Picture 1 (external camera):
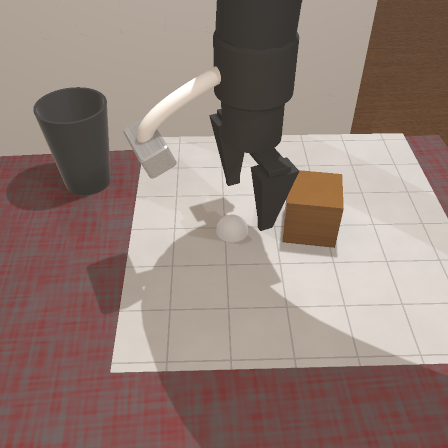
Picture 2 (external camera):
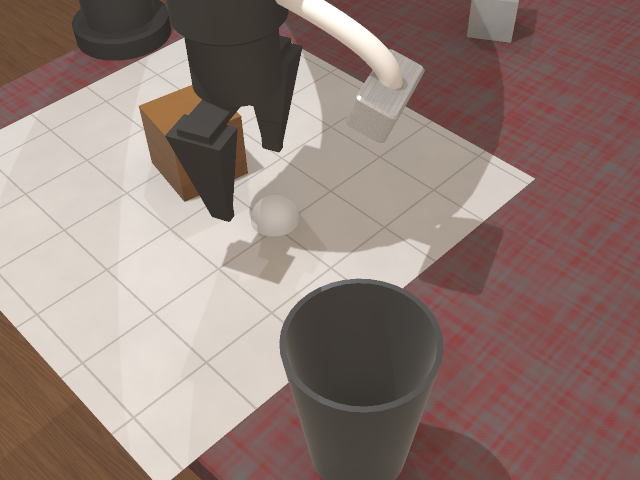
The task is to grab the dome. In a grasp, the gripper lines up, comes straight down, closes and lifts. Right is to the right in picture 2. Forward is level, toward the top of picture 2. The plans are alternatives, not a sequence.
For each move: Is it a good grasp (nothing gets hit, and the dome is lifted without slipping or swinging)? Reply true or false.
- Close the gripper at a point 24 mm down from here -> false
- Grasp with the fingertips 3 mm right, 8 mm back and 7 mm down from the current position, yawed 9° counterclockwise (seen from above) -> false
